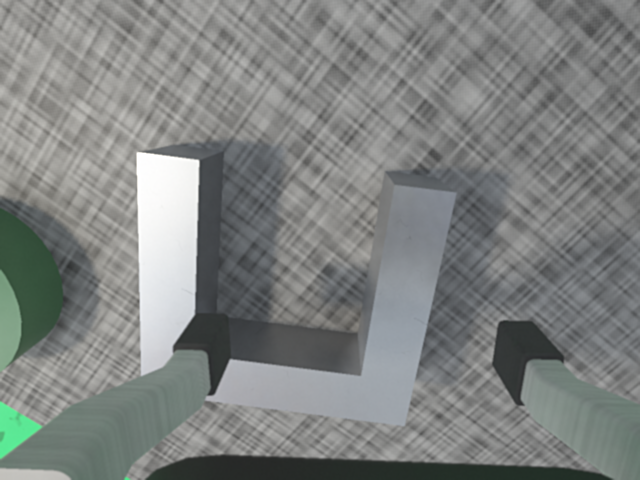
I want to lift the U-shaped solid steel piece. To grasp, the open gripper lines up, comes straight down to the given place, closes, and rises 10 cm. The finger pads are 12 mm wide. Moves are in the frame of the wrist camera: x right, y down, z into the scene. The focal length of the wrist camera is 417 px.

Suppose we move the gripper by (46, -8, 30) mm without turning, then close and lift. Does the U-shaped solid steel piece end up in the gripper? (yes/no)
no

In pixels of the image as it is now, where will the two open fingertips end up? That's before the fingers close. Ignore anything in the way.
(379, 295) and (591, 299)
